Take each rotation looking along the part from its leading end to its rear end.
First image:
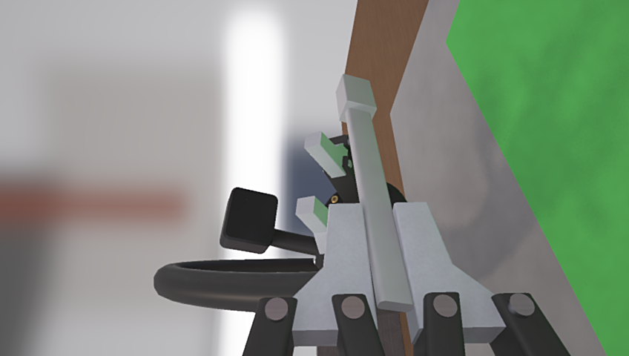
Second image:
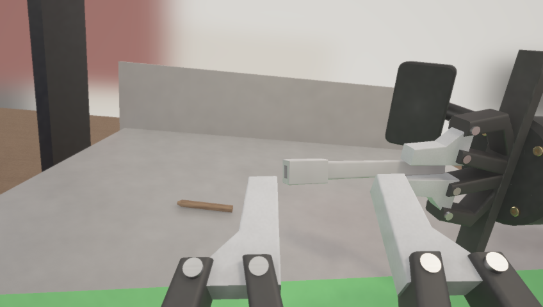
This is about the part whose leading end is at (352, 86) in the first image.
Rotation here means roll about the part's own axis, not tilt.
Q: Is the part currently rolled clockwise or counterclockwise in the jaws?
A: Counterclockwise
